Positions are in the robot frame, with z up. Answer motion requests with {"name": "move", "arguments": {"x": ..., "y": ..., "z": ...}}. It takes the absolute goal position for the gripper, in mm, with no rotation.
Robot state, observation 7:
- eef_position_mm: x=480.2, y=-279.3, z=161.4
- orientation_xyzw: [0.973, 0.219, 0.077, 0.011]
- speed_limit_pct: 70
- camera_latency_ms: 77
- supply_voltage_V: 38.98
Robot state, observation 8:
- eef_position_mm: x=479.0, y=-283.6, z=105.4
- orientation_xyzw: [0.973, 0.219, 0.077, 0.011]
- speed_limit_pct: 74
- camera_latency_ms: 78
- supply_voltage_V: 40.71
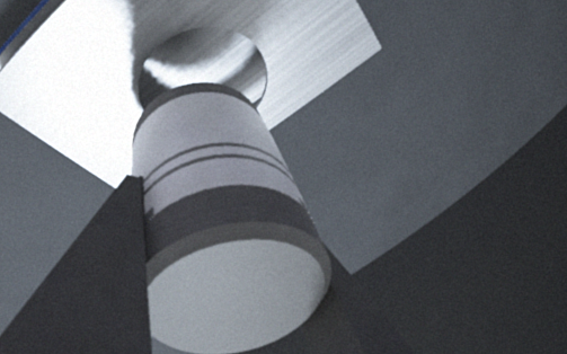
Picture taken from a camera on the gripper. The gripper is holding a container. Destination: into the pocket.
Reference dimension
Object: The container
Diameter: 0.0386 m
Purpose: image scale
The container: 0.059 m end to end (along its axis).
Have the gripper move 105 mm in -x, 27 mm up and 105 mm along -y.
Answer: {"name": "move", "arguments": {"x": 374.0, "y": -388.6, "z": 132.4}}

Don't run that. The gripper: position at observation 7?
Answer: x=480.2, y=-279.3, z=161.4

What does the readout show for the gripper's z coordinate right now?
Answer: 105.4

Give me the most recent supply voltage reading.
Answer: 40.71 V
